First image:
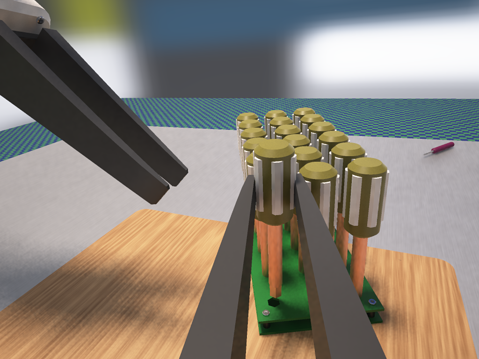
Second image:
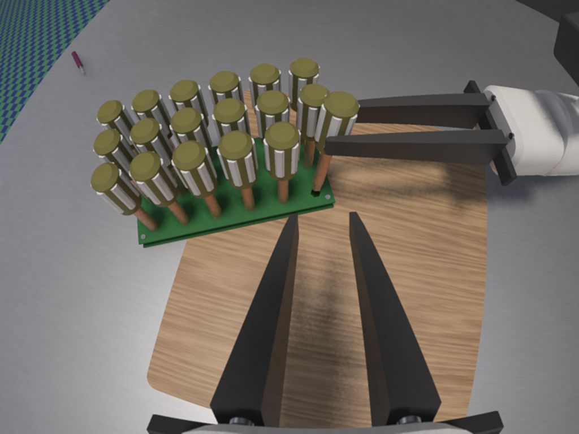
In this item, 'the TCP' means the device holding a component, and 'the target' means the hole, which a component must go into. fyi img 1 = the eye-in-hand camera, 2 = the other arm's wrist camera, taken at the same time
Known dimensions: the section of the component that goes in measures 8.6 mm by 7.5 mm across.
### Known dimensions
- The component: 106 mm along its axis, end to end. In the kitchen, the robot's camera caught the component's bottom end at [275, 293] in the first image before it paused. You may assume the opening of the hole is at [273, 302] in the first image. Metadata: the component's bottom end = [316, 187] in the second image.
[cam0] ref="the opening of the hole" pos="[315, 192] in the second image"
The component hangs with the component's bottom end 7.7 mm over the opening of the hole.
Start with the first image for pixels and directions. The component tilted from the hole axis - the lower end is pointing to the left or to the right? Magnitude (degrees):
1° left
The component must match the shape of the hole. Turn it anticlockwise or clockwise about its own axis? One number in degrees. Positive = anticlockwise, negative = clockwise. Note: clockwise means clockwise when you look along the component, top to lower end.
8
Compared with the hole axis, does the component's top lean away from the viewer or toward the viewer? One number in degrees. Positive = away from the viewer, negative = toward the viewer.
-4
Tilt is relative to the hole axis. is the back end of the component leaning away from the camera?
no
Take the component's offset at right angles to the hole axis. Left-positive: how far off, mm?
-1.4 mm
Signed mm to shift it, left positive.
1.4 mm
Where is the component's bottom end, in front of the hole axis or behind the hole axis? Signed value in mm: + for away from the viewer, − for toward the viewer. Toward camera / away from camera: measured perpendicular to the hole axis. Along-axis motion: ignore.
-0.3
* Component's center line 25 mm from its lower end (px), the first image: [275, 264]
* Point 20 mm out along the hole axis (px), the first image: [272, 278]
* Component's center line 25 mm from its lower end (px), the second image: [321, 172]
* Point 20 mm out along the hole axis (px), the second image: [317, 182]
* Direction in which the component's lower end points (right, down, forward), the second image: [-0.06, 0.40, 0.92]
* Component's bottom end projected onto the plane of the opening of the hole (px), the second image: [315, 191]
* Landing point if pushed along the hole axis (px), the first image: [275, 302]
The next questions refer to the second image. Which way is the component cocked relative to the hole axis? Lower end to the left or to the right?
Left
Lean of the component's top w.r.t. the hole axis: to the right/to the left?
Right
